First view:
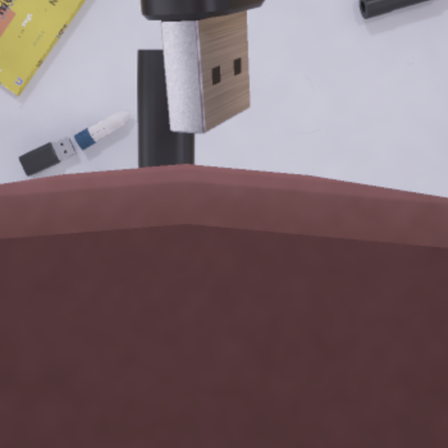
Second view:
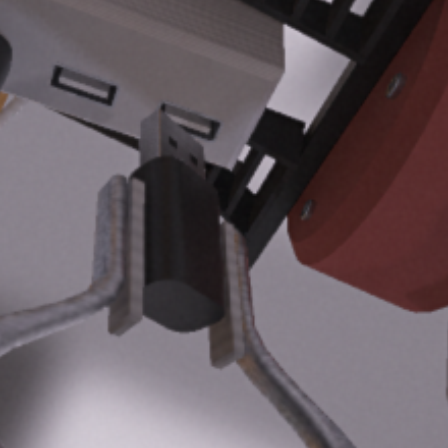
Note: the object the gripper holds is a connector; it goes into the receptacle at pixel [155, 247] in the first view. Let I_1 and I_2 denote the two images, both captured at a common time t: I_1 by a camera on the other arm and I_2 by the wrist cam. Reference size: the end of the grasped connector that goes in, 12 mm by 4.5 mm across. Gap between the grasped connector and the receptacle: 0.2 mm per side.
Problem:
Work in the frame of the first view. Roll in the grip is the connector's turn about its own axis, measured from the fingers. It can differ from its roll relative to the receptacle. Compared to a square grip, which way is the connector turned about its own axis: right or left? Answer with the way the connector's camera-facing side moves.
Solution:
Left
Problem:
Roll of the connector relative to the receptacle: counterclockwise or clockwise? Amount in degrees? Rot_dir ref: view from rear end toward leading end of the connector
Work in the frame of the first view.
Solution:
31 degrees clockwise
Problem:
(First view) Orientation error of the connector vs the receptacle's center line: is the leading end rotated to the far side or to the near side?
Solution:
Far side
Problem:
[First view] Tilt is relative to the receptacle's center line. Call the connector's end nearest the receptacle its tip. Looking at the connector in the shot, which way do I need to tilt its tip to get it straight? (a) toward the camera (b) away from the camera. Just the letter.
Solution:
a
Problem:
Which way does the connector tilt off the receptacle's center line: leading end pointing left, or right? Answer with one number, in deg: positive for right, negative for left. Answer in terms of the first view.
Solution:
5
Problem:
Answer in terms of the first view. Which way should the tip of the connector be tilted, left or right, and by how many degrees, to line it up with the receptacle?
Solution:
Left, 5 degrees
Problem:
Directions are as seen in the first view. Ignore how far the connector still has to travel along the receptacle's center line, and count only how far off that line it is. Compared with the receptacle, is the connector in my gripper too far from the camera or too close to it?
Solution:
It's too far from the camera.
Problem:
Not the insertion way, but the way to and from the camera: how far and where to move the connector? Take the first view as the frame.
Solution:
4.0 mm closer to the camera
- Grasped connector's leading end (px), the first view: (212,119)
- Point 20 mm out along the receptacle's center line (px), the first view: (153,72)
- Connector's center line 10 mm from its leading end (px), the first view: (206,31)
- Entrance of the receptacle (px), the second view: (187,122)
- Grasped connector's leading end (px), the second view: (172,134)
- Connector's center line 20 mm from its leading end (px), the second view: (174,224)
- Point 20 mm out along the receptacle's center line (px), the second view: (178,188)
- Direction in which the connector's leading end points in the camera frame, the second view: [-0.02, -0.82, 0.57]
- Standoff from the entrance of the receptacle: 14.5 mm
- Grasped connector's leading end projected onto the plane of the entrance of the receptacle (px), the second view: (180,87)
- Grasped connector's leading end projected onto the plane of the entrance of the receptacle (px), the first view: (210,238)
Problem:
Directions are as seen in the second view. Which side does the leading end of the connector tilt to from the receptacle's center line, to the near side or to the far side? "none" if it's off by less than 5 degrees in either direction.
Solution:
Near side
